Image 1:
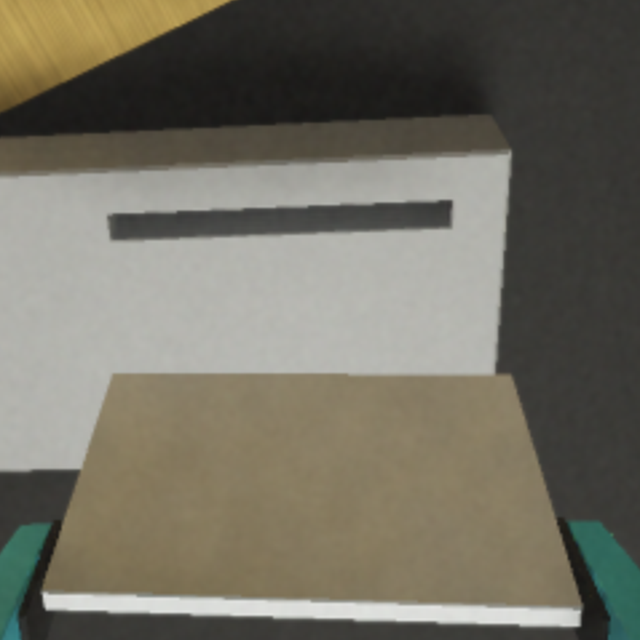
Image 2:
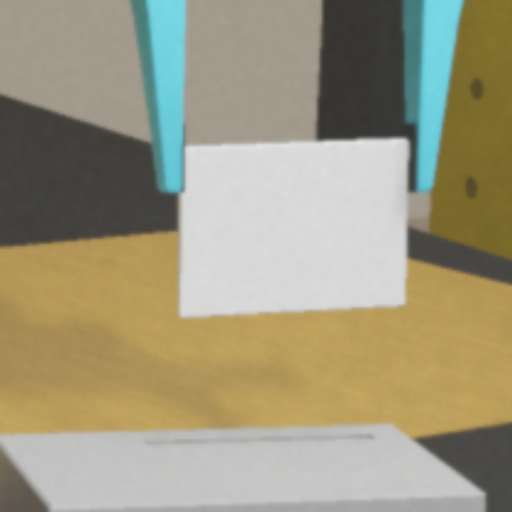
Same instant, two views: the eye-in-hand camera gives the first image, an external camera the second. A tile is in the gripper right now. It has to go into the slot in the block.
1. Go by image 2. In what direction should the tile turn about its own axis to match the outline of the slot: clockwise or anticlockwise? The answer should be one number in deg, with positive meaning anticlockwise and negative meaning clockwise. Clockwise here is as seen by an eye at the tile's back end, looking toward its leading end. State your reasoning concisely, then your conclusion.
Across its leading end, its midline runs from [179, 316] to [402, 304]
Matched to the slot, that would run from [179, 316] to [402, 304]
So it's rolled about 0°
So: 0

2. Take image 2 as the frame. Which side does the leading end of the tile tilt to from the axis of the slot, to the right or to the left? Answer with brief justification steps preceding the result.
Leading end at [292, 310]
30 mm back along its center line: [294, 172]
If it were straight, that would be at [299, 172]
The difference has a component of 5.1 px to the left
At about 4.7 px/mm, that's 5.1 / 4.7 = 1.1 mm
Its back end leans asin(1.1 / 30) = 2° that way, so its leading end points to the right
So: Right

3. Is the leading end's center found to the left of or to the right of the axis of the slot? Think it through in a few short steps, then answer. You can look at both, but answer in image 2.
Leading end at [292, 310], slot at [259, 438]
Gap along the axis ≈ 30.4 mm
Pushed straight in, it lands at [285, 447]
Its miss has a component of 26.1 px to the right
Scale that way ≈ 4.59 px/mm
Offset = 26.1 / 4.59 = 5.7 mm
So: Right

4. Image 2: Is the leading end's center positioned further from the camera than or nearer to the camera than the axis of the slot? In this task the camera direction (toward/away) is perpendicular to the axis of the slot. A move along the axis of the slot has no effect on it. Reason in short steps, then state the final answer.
Image 2: leading end at [292, 310], slot at [259, 438]
Image 1: leading end at [307, 381], slot at [277, 221]
Let g be the gap along the axis, d the offset away from image 2's camera, and s the offset to the right in image 2
s ≈ 5.7 mm
In image 2 it looks 27.8 mm out along the axis: 0.97 g + 0.25 d = 27.8
In image 1 it looks 20.4 mm out along the axis: 0.44 g - 0.87 d + 0.23 s = 20.4
Solving: g = 30.4 mm, d = -6.6 mm
So: Nearer

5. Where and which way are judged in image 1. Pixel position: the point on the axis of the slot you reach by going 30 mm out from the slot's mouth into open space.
[277, 327]

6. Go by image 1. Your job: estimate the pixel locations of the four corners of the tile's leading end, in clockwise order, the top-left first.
[112, 372], [511, 373], [509, 389], [114, 388]

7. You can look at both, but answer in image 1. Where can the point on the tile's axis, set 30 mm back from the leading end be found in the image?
[304, 559]

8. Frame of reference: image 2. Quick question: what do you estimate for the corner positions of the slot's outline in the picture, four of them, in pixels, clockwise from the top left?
[142, 439], [369, 433], [375, 438], [147, 444]

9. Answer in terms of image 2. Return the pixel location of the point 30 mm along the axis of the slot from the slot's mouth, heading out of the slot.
[266, 304]

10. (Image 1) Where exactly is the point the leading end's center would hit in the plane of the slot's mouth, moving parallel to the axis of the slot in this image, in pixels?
[301, 266]
